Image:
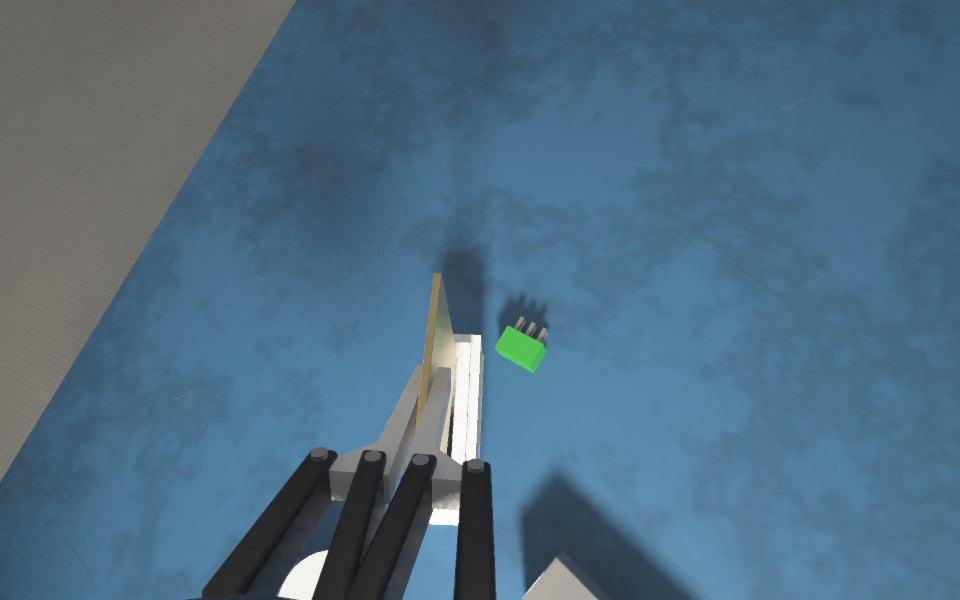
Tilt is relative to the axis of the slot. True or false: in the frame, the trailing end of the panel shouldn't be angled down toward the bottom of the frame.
False
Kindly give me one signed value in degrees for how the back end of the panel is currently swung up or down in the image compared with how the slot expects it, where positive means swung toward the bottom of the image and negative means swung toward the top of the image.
-3°
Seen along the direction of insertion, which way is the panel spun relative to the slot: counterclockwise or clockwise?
It's spun clockwise.
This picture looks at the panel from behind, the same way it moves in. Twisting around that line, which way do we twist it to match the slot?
Counterclockwise.
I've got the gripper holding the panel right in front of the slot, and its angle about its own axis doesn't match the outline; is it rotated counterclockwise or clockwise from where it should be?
It's rotated 2° clockwise from where it should be.
